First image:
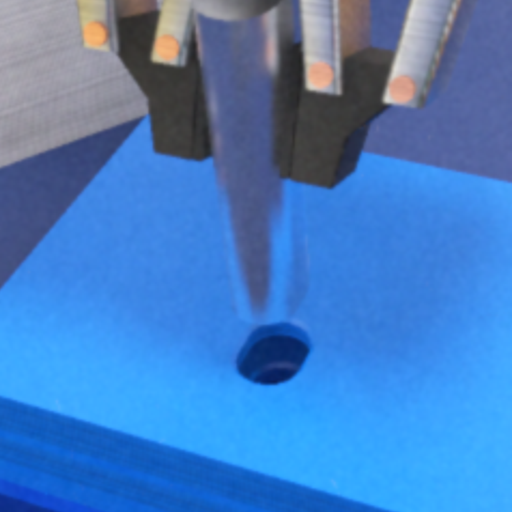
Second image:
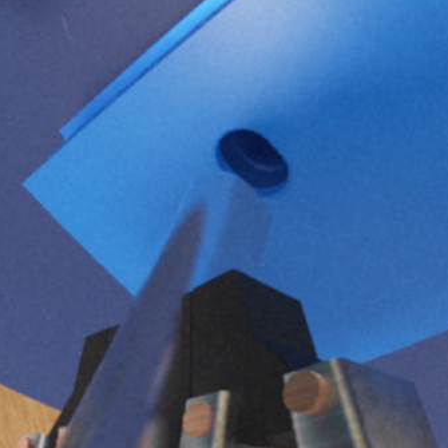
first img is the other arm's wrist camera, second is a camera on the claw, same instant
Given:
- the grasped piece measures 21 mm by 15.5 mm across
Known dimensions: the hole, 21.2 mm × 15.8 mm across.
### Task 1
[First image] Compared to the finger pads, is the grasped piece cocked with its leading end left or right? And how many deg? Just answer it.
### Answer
Right, 1°
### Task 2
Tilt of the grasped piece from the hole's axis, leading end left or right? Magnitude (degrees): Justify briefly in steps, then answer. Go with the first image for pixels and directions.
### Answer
Leading end at [270, 292]
50 mm back along its center line: [252, 95]
If it were straight, that would be at [258, 97]
The difference has a component of 5.6 px left
At about 5.29 px/mm, that's 5.6 / 5.29 = 1.1 mm
Its rear end leans asin(1.1 / 50) = 1° that way, so its leading end points right
Answer: Right, 1°
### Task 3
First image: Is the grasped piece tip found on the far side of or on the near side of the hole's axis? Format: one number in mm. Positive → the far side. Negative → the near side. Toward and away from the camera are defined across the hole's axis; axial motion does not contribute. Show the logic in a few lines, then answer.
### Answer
The first image: leading end at [270, 292], hole at [273, 349]
The second image: leading end at [230, 209], hole at [251, 166]
Let g be the gap along the axis, d the offset away from the first image's camera, and s the offset to the right in the first image
s ≈ 0.1 mm
In the first image it looks 12.7 mm out along the axis: 0.7 g + 0.71 d = 12.7
In the second image it looks -1.2 mm across the axis (right is positive): 0.99 d - 0.16 s = -1.2
Solving: g = 19.4 mm, d = -1.2 mm
Answer: -1.2
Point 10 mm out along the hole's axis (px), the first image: [271, 319]
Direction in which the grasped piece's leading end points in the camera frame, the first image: [0.04, 0.69, 0.72]
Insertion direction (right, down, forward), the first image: [0.02, 0.68, 0.73]
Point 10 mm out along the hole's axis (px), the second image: [243, 188]
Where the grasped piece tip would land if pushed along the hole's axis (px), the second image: [246, 164]
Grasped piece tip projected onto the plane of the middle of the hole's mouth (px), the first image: [274, 353]
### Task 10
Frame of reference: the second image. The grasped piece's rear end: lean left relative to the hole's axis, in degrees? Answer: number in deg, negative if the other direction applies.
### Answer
-1
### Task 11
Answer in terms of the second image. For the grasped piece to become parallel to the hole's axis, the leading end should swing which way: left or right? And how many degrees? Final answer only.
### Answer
Right, 1°
